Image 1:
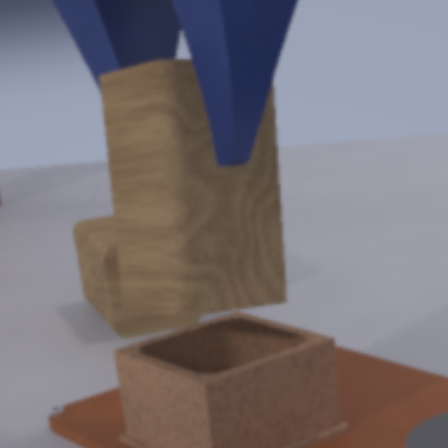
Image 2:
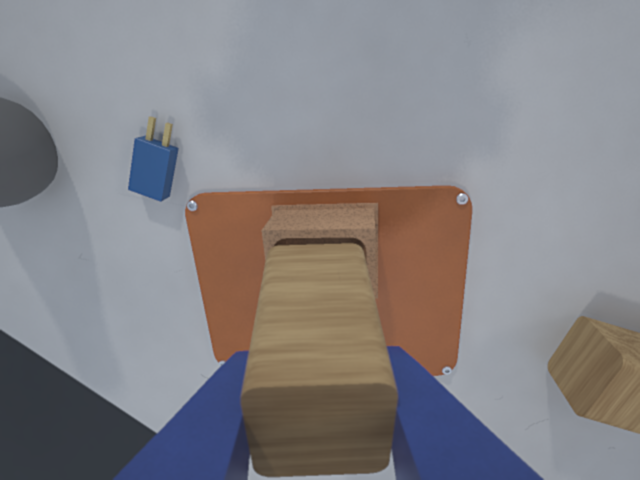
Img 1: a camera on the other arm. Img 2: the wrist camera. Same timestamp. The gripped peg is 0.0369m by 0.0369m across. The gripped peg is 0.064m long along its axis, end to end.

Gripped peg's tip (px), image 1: (204, 306)
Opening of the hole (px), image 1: (222, 344)
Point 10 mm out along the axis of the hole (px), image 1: (218, 311)
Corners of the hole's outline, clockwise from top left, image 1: (130, 349), (235, 316), (316, 339), (207, 377)
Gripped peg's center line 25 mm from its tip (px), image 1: (197, 216)
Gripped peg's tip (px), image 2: (316, 284)
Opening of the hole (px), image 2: (320, 280)
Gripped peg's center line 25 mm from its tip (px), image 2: (317, 328)
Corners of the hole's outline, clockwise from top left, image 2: (271, 238), (366, 237), (367, 319), (280, 318)
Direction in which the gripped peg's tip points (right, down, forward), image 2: [-0.03, -0.50, 0.86]
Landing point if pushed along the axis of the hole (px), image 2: (319, 270)
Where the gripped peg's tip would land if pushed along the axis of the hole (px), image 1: (209, 348)
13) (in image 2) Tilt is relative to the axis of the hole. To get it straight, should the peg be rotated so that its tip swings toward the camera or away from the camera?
Away from the camera
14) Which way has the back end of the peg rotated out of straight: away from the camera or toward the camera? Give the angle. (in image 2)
Away from the camera, 6°
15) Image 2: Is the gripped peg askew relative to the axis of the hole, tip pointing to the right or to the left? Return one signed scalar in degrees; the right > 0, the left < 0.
-9
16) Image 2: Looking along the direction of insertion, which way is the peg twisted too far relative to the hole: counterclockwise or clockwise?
clockwise
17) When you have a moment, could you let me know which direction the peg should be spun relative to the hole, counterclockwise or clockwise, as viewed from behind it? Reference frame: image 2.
Counterclockwise
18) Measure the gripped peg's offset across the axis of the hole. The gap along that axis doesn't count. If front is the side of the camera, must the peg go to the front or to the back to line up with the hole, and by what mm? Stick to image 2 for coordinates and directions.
To the back, 4.6 mm.
